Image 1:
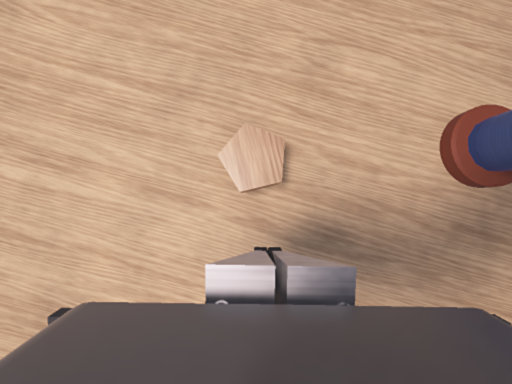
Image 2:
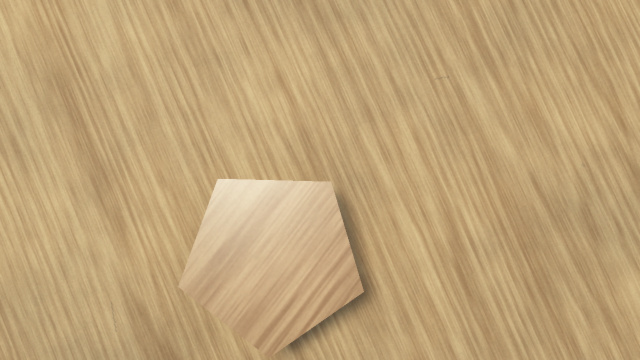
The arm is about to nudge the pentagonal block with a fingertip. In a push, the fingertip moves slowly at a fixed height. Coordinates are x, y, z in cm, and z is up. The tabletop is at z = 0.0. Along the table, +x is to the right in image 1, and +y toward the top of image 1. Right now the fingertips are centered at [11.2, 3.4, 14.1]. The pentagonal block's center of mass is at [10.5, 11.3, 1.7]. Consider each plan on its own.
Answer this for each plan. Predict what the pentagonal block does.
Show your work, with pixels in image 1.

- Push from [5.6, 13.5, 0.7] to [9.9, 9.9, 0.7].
Center of mass: [253, 160]
Path: [209, 142] to [248, 175]
Looking along the push, its line passes 1.5 cm right of the center of mass.
Pushing on the right turns it counterclockwise.
Answer: It slides, and turns counterclockwise by about 50° (seen from above).

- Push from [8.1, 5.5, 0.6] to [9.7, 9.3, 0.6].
Center of mass: [253, 160]
Path: [231, 215] to [246, 180]
The line of the push goes through the center of mass.
That leaves almost no lever to turn it.
Answer: It slides along with almost no turn.

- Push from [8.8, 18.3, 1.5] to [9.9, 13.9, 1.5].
Center of mass: [253, 160]
Path: [237, 96] to [247, 136]
The line of the push goes through the center of mass.
That leaves almost no lever to turn it.
Answer: It slides along with almost no turn.

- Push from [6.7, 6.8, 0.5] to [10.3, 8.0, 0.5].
Center of mass: [253, 160]
Path: [218, 203] to [251, 192]
Looking along the push, its line passes 3.1 cm right of the center of mass.
Pushing on the right turns it counterclockwise.
Answer: It slides, and turns counterclockwise by about 30° (seen from above).
